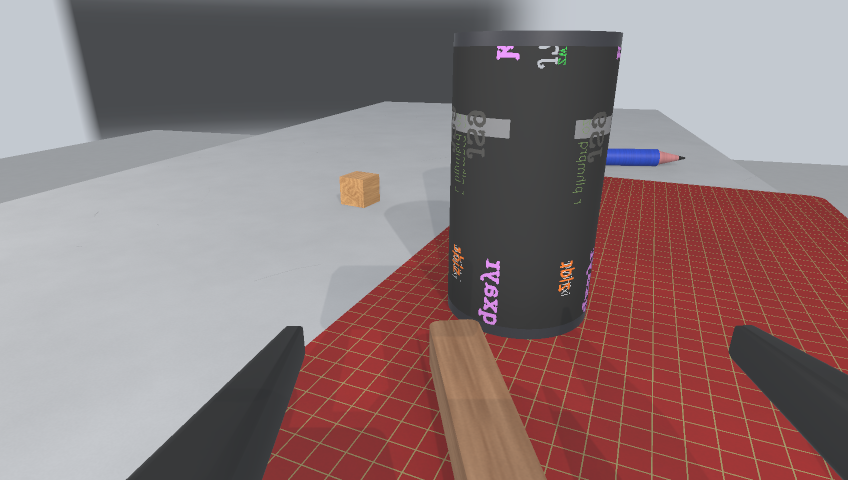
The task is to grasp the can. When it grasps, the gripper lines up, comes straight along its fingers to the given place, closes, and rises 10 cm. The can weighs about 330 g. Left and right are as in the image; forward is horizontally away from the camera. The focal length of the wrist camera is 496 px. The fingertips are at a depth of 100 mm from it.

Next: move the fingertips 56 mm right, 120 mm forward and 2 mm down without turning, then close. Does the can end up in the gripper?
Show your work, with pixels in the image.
Open fingertips: [497, 190] and [697, 191]
Their height above the table: 59 mm
Way in: a finger hits the can at [504, 210].
Answer: No
